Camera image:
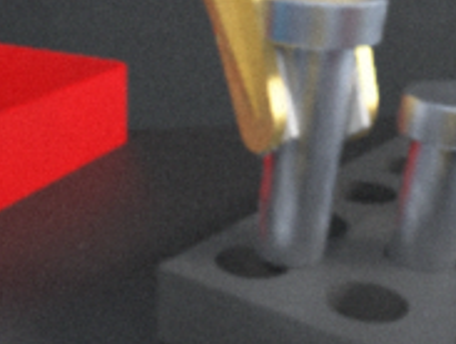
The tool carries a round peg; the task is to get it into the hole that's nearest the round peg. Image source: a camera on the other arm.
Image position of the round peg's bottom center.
(288, 253)
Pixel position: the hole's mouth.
(252, 261)
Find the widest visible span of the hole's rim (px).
76 px
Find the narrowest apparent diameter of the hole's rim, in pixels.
34 px
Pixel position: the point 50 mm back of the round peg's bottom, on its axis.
(312, 80)
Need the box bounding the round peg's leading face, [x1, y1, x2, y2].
[257, 240, 320, 268]
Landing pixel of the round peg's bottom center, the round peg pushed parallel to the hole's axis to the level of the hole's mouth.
(288, 254)
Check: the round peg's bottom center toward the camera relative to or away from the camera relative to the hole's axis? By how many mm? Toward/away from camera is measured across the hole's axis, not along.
Away, 7 mm
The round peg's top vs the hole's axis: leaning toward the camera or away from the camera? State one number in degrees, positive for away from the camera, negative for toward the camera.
0.0
